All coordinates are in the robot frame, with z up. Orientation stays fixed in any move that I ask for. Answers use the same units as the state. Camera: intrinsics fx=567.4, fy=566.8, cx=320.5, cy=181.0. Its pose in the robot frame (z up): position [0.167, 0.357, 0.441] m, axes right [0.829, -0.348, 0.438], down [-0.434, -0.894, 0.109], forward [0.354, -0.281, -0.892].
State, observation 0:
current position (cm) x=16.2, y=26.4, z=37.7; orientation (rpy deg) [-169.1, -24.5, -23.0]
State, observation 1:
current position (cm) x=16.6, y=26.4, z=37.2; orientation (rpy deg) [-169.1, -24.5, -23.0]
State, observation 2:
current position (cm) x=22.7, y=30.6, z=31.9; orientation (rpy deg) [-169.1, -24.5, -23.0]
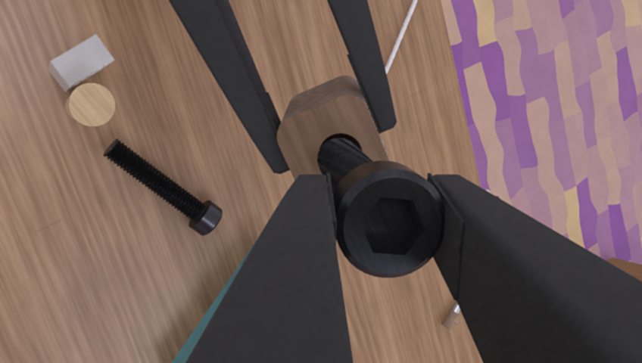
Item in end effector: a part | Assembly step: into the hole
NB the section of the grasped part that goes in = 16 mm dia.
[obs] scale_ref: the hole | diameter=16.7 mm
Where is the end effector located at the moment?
x=22.7, y=30.6, z=31.9
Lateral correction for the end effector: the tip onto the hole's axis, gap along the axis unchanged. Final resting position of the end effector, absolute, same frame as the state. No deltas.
x=22.8, y=30.6, z=32.0
